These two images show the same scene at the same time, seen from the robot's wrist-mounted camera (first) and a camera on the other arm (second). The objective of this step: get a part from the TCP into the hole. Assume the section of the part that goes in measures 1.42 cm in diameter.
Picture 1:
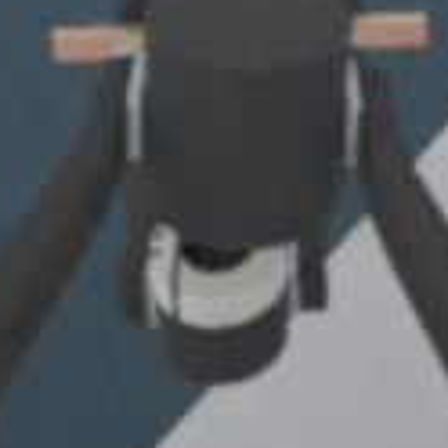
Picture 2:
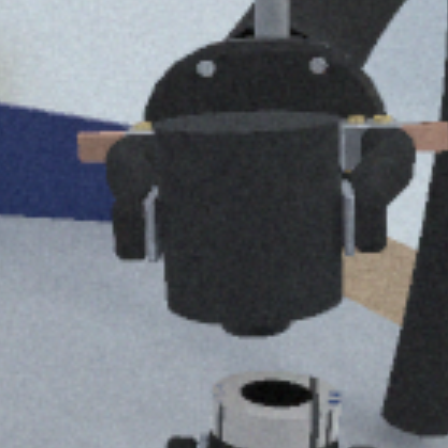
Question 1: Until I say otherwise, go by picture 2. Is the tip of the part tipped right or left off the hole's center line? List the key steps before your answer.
Tip at (256, 326)
30 mm back along its center line: (249, 177)
If it were straight, that would be at (265, 176)
The difference has a component of 16.1 px left
At about 5.31 px/mm, that's 16.1 / 5.31 = 3.0 mm
Its tail end leans asin(3.0 / 30) = 6° that way, so its tip points right
So: right
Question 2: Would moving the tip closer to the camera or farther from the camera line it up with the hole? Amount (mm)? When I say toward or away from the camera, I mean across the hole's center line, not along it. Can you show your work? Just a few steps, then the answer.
Picture 2: tip at (256, 326), hole at (276, 393)
Picture 1: tip at (238, 210), hole at (217, 245)
Let g be the gap along the axis, d the offset away from picture 2's camera, and s the offset to the right in picture 2
s ≈ -4.7 mm
In picture 2 it looks 13.0 mm out along the axis: 0.93 g + 0.37 d + 0.01 s = 13.0
In picture 1 it looks 5.4 mm out along the axis: 0.73 g - 0.68 d + 0.07 s = 5.4
Solving: g = 12.2 mm, d = 4.6 mm
So: closer, 4.6 mm
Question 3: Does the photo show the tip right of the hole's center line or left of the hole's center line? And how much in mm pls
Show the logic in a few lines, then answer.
Tip at (256, 326), hole at (276, 393)
Gap along the axis ≈ 12.2 mm
Pushed straight in, it lands at (253, 383)
Its miss has a component of 23.5 px left
Scale that way ≈ 5.02 px/mm
Offset = 23.5 / 5.02 = 4.7 mm
So: left, 4.7 mm
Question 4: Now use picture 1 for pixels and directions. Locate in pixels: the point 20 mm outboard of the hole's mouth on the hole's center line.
(210, 160)
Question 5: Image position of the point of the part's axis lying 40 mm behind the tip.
(249, 16)
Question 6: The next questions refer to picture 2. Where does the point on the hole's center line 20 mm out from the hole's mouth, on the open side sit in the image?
(282, 296)
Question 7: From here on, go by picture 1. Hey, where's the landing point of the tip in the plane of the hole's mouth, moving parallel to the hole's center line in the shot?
(242, 261)
